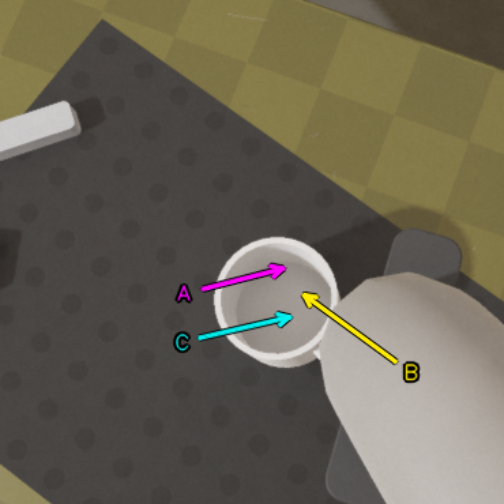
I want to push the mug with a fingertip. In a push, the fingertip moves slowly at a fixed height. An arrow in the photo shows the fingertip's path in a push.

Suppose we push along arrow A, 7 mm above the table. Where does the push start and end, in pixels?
From [203, 288] to [282, 268]

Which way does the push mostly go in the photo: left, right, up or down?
right

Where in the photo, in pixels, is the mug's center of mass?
[289, 313]

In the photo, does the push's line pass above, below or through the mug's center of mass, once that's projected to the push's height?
Above it

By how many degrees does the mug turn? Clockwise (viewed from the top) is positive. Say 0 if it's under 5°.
30
